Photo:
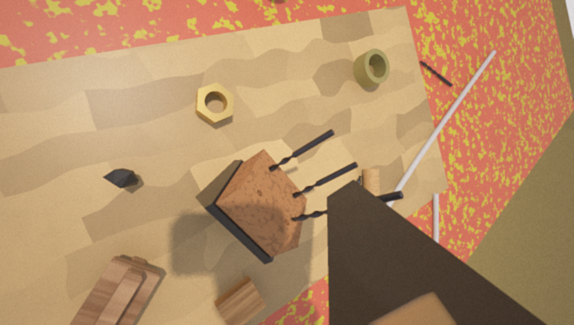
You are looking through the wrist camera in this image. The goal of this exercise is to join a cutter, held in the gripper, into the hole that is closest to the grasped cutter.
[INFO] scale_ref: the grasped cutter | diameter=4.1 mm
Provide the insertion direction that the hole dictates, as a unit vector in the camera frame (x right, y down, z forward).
[-0.77, 0.46, 0.46]
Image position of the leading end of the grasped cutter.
x=293, y=219
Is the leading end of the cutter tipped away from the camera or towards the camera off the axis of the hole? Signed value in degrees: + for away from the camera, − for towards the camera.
7
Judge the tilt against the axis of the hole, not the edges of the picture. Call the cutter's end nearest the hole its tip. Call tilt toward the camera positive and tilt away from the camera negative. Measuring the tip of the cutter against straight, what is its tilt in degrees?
-7°
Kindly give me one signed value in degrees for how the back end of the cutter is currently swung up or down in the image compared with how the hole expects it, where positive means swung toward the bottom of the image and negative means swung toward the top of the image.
+9°
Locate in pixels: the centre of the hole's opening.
x=287, y=222
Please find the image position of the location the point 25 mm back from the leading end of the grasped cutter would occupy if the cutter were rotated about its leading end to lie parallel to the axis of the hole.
x=327, y=203
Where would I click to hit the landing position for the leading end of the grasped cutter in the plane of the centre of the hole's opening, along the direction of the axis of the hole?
x=288, y=221
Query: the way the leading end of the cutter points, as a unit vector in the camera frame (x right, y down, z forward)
[-0.75, 0.31, 0.59]
